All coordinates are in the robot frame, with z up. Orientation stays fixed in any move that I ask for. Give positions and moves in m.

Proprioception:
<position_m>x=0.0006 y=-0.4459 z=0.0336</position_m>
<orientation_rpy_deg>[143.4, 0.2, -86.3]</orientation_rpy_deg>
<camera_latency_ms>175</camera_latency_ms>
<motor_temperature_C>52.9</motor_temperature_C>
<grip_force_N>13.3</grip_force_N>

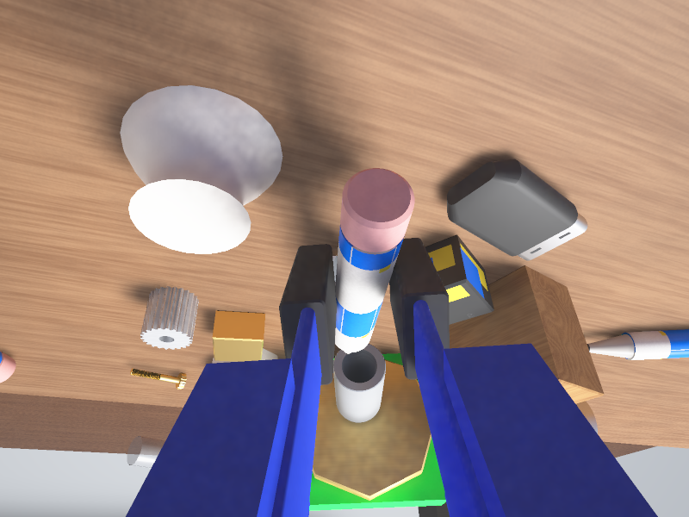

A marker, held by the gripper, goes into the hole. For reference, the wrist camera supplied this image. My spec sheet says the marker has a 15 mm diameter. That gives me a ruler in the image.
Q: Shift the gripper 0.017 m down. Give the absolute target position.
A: x=0.0006 y=-0.4459 z=0.0166
